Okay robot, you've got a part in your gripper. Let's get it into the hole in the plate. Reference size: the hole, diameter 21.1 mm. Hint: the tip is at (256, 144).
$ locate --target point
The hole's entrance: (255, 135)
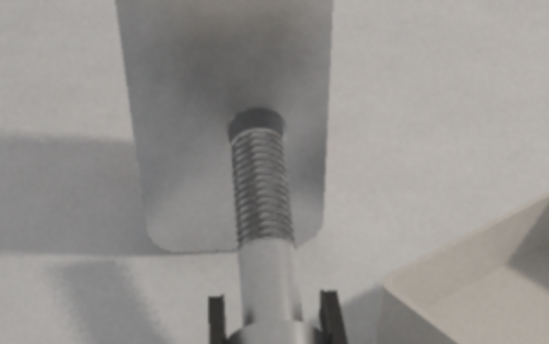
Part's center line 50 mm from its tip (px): (267, 259)
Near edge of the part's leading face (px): (254, 128)
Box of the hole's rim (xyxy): [228, 110, 283, 158]
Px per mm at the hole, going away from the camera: 2.3
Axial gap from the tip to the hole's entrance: 8.9 mm
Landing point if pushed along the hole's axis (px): (255, 132)
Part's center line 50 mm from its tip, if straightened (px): (266, 225)
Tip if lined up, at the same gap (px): (257, 147)
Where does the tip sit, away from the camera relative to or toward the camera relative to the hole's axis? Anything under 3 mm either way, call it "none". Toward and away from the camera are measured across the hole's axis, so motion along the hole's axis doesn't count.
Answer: none
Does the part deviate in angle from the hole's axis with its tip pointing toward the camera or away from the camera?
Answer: Toward
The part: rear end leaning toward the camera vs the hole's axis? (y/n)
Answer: No
